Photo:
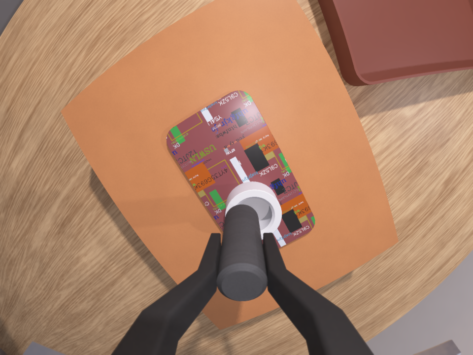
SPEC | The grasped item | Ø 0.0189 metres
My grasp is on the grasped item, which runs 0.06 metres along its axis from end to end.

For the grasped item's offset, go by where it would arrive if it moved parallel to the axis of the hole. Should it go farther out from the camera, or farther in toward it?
Farther out from the camera, 2.4 mm.

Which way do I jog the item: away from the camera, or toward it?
away

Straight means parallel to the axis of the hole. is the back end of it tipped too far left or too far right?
left

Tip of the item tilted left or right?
Right

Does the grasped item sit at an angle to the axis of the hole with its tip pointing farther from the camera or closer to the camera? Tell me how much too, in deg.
0°

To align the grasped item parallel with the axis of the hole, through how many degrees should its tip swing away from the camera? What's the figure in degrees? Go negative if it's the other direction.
0
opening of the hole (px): [253, 216]
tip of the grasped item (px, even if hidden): [241, 218]
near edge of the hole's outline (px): [251, 199]
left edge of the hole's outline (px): [235, 219]
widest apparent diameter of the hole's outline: 38 px
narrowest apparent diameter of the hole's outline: 34 px
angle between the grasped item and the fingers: 0°
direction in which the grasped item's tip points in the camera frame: [0.02, -0.27, 0.96]
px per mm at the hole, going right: 1.7
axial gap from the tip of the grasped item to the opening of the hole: 4.9 mm
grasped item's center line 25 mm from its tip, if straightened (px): [243, 240]
